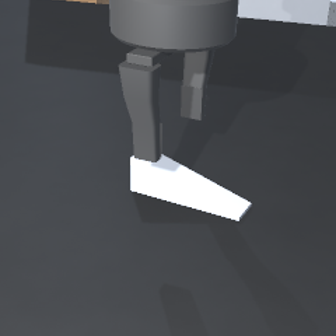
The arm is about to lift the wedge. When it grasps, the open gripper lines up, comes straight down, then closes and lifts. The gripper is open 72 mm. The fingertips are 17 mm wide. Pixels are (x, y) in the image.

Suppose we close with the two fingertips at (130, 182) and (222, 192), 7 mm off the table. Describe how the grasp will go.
A finger hits the wedge on the way in.
